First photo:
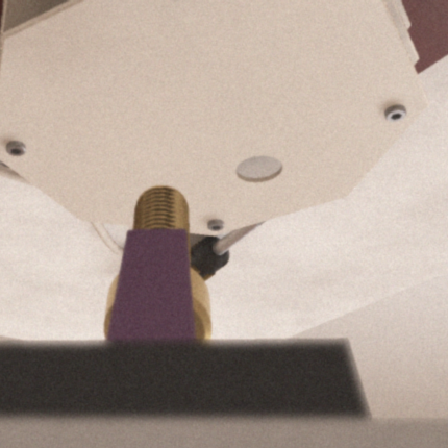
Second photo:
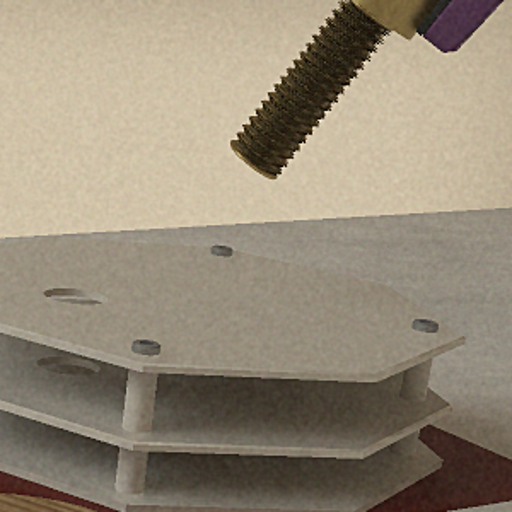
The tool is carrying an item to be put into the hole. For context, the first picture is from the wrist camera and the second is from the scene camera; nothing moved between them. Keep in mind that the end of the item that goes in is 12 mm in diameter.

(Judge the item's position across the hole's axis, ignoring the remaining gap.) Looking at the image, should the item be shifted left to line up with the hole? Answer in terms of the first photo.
No
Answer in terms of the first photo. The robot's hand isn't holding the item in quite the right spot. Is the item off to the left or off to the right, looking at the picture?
It's off to the left.
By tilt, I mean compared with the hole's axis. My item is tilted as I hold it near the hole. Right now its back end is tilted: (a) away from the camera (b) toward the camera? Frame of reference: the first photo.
b
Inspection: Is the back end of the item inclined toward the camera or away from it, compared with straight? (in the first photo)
The back end is inclined 31° toward the camera.
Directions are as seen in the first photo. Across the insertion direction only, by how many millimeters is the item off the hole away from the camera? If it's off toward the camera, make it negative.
-27.3 mm
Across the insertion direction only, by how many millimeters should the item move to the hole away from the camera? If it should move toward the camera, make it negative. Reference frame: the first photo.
+27.3 mm
